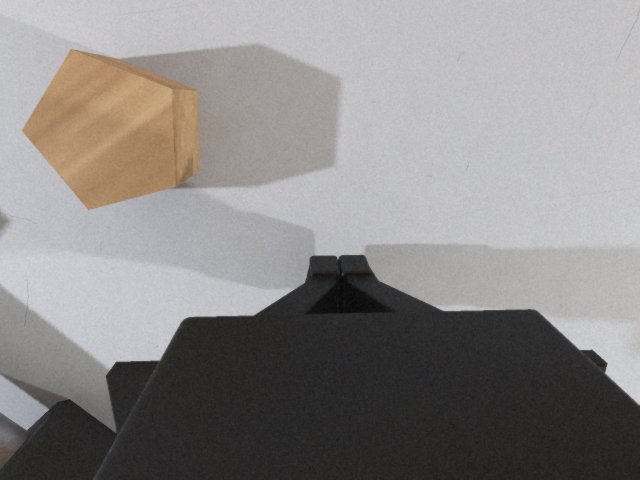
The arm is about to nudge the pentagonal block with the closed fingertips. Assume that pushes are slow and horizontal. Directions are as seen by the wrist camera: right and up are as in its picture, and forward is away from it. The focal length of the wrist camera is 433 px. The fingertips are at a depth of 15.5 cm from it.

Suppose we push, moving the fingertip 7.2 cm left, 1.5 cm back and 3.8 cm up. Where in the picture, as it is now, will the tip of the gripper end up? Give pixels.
[117, 173]

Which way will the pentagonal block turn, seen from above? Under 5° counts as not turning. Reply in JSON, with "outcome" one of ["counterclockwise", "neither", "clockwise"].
{"outcome": "clockwise"}
